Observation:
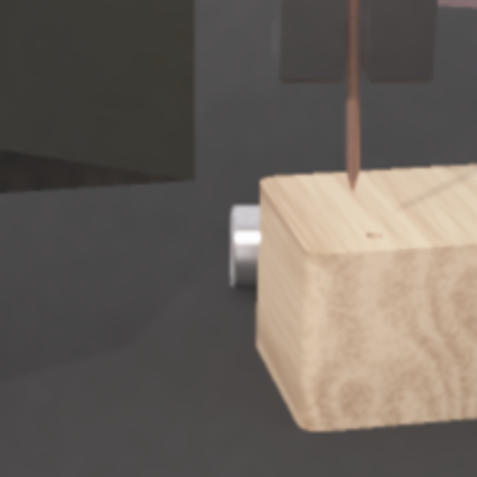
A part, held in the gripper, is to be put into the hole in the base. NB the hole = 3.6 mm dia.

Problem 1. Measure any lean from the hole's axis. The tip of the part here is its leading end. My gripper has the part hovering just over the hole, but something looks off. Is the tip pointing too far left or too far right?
Too far right.
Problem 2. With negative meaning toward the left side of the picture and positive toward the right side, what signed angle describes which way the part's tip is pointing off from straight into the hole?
+3°
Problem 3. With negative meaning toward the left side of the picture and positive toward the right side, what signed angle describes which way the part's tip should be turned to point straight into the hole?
-3°
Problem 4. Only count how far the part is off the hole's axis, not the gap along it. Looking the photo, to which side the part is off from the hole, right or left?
Left
